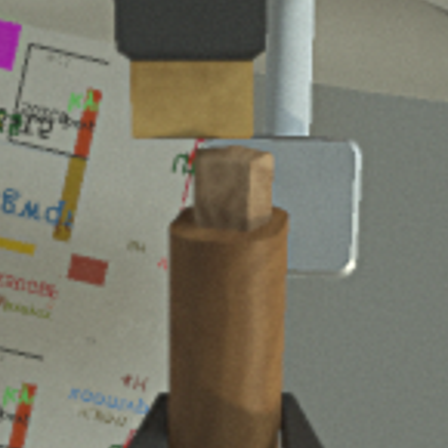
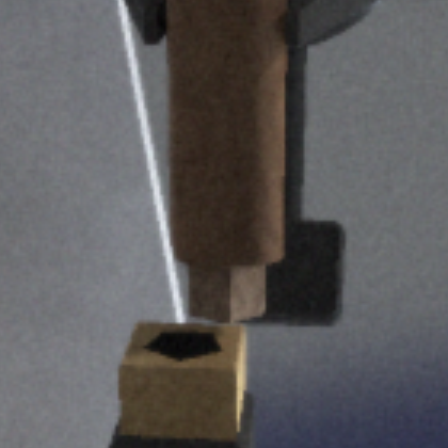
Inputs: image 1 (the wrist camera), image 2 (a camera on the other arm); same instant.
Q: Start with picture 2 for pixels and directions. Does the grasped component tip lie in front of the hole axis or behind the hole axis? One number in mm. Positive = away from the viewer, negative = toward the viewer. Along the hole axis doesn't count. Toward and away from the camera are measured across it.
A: 6.3
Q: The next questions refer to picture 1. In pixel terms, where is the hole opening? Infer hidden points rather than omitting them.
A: (193, 122)
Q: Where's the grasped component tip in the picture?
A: (231, 153)
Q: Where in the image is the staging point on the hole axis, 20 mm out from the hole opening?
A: (195, 262)
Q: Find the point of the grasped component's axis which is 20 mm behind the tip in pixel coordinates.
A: (228, 301)
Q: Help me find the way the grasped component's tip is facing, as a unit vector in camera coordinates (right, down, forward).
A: [0.01, -0.93, -0.37]
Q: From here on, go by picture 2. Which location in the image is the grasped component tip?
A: (225, 312)
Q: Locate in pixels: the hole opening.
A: (184, 344)
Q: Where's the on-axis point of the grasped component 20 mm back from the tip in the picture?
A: (225, 166)
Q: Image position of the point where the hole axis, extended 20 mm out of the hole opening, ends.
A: (183, 198)
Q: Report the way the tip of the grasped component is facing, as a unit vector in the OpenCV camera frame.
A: [0.01, 0.94, 0.34]
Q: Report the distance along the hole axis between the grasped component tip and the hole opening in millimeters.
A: 2.2 mm
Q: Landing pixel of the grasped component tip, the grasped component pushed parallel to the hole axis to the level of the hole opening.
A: (225, 326)
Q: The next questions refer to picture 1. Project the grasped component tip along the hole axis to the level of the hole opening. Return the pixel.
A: (231, 136)
